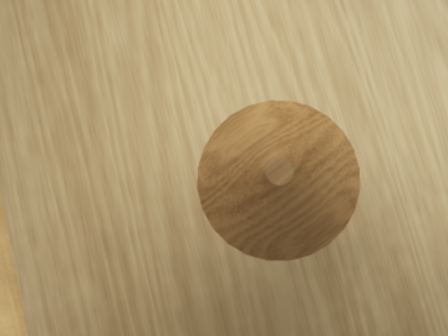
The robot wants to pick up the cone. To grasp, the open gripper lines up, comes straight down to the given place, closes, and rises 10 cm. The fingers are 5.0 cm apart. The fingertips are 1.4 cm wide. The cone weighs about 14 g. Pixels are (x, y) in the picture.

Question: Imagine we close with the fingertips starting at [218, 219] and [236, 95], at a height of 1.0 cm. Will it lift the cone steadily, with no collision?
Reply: No
